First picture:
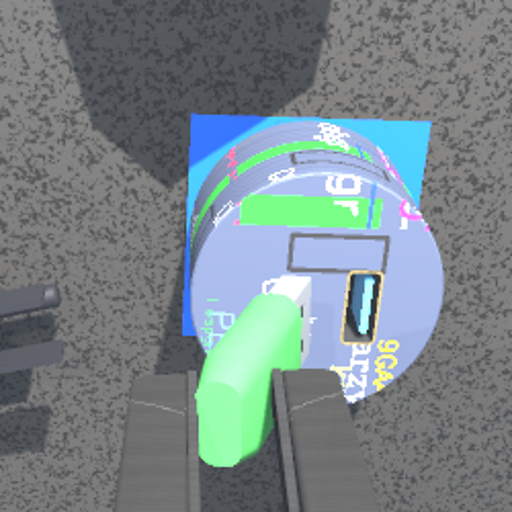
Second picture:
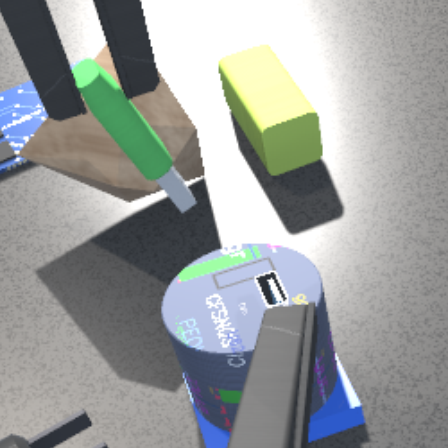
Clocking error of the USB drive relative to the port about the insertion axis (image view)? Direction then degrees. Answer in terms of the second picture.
CCW 5 deg
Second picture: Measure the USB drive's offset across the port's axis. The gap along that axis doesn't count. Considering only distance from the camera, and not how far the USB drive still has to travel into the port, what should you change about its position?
Move it closer to the camera
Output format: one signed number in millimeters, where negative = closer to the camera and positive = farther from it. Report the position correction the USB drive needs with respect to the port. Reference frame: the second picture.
-9.1
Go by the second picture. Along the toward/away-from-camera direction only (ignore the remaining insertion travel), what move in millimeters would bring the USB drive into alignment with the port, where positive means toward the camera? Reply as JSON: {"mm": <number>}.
{"mm": 9.1}
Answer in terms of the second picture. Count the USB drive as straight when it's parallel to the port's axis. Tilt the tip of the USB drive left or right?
Left
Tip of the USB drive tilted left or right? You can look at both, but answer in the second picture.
Right
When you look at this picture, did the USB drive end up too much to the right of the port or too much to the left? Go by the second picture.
left
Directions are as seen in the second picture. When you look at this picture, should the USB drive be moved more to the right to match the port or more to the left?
right
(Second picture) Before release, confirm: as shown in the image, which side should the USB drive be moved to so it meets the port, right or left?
Right
